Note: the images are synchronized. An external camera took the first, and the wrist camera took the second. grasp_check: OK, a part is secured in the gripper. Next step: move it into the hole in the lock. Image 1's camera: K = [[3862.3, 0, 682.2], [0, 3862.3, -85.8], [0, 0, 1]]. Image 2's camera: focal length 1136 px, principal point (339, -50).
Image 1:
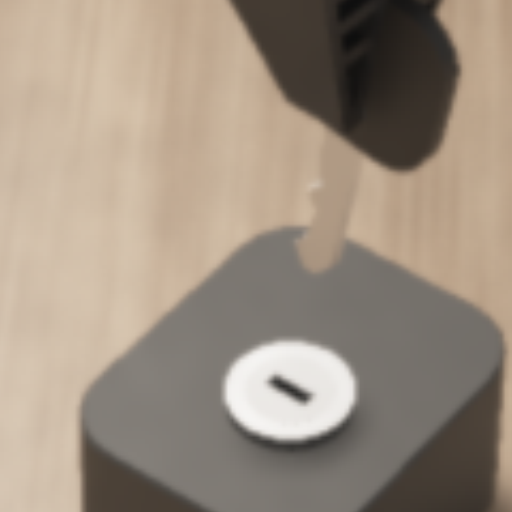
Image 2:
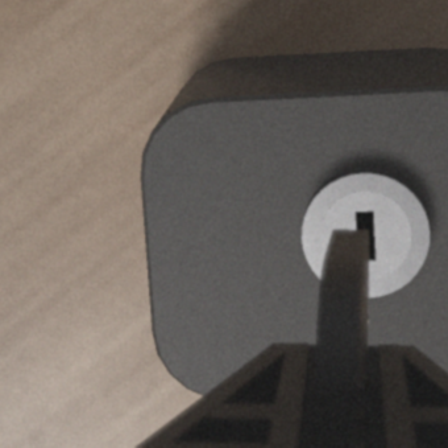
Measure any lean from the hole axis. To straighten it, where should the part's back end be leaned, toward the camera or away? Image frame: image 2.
It should be leaned away from the camera.
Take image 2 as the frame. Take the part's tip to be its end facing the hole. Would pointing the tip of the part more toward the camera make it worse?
No
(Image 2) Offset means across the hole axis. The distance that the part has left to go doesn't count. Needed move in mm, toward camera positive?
-3 mm
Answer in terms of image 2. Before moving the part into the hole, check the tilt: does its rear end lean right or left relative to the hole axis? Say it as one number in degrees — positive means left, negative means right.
1.9
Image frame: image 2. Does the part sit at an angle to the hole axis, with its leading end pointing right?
Yes
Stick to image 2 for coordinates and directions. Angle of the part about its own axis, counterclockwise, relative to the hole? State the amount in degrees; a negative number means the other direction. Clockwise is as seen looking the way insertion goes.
-4.0
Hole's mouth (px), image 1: (290, 389)
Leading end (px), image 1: (313, 265)
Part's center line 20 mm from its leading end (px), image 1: (337, 162)
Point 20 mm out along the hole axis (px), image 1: (292, 284)
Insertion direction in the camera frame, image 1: [-0.08, 0.77, 0.64]
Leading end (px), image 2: (360, 289)
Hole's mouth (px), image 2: (365, 236)
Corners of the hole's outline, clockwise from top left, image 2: (354, 211), (373, 210), (376, 260), (357, 261)
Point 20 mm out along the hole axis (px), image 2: (366, 296)
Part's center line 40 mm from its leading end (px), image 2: (343, 418)
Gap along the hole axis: 25 mm
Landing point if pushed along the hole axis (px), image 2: (360, 215)
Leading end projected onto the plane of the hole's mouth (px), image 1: (309, 397)
